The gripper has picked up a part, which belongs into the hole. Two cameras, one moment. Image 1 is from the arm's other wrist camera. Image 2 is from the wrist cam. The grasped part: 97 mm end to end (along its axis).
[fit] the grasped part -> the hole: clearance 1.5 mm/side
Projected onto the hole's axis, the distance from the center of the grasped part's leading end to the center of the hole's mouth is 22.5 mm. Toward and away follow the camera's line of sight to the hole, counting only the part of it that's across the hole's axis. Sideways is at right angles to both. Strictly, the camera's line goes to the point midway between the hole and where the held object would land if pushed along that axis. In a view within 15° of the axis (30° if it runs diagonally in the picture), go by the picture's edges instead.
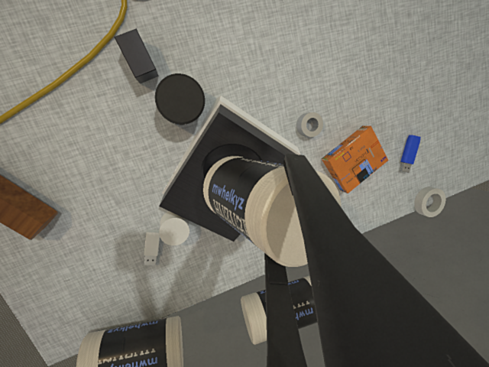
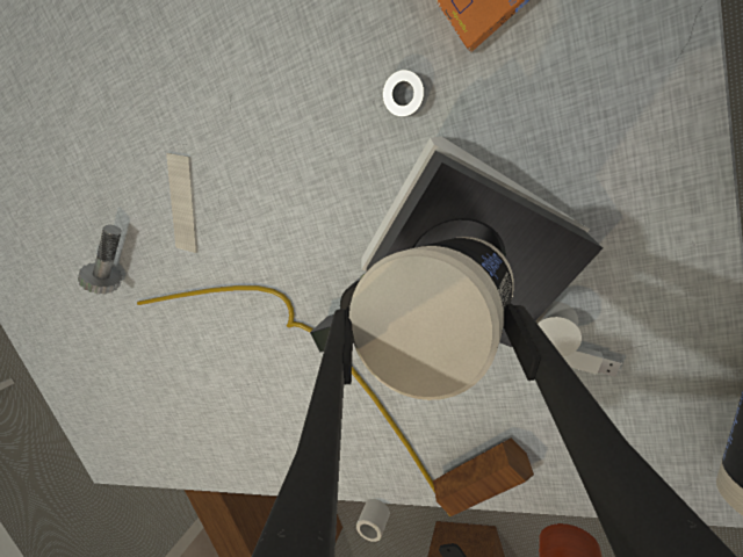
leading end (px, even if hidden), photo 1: [232, 187]
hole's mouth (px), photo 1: [233, 173]
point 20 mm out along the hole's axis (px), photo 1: [232, 185]
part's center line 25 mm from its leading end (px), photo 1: [245, 192]
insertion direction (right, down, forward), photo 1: [-0.01, -0.54, 0.84]
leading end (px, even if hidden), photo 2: [464, 283]
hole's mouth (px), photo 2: [456, 263]
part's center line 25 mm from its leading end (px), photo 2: [456, 291]
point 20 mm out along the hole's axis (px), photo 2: [463, 281]
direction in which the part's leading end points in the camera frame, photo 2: [0.38, -0.14, 0.91]
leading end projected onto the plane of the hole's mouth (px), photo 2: [456, 263]
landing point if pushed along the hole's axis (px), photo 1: [233, 173]
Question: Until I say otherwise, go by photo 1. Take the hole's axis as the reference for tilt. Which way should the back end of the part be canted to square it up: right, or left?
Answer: It should be canted left.
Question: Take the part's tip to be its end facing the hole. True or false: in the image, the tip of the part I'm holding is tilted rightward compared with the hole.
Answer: False
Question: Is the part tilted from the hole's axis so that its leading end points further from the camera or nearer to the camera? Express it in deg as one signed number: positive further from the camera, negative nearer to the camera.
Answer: 23
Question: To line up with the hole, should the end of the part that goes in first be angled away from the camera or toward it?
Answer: toward
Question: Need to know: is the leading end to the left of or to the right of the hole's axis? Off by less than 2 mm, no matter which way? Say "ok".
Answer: ok
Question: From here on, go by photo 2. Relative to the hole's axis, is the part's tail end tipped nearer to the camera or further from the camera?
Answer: nearer
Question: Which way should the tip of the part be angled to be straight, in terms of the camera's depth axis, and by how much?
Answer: Toward the camera, 31°
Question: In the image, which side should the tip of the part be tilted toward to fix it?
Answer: Left
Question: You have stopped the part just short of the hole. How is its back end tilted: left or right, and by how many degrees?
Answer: Left, 12°
